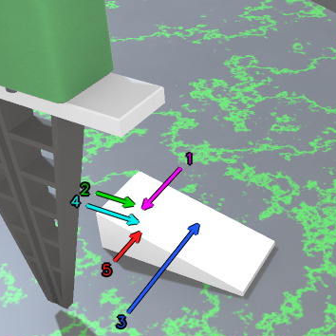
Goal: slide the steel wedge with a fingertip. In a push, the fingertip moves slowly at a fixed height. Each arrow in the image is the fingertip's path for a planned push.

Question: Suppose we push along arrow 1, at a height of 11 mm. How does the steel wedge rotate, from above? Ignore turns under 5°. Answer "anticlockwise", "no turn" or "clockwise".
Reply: anticlockwise
